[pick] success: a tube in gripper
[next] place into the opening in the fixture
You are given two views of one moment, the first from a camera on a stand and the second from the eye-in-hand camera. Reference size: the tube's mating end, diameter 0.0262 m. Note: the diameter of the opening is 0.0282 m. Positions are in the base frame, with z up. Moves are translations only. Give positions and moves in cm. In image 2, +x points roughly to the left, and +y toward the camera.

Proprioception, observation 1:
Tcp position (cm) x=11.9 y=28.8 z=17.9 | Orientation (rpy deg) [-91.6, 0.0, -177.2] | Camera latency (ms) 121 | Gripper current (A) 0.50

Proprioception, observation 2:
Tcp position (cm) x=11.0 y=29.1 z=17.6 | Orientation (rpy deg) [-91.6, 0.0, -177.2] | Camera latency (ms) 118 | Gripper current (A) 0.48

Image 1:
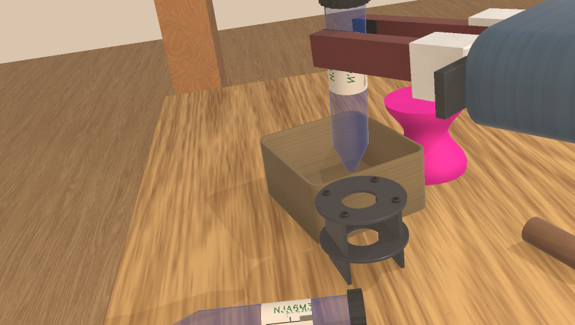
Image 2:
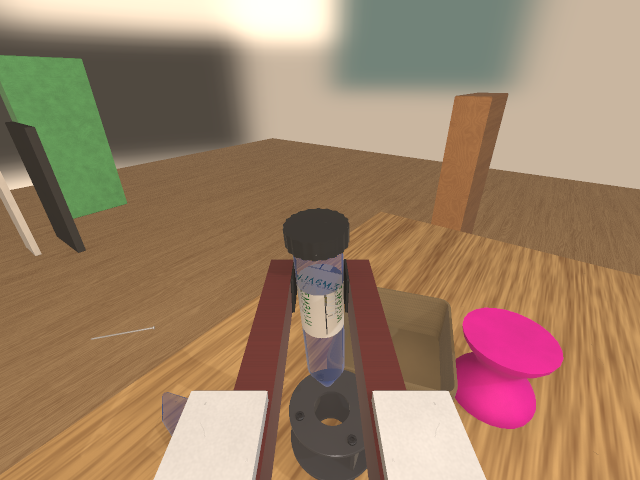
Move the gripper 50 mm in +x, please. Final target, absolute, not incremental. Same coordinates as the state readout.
x=16.0 y=29.1 z=17.6
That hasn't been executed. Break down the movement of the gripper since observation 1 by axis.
x=-0.9 y=0.3 z=-0.3
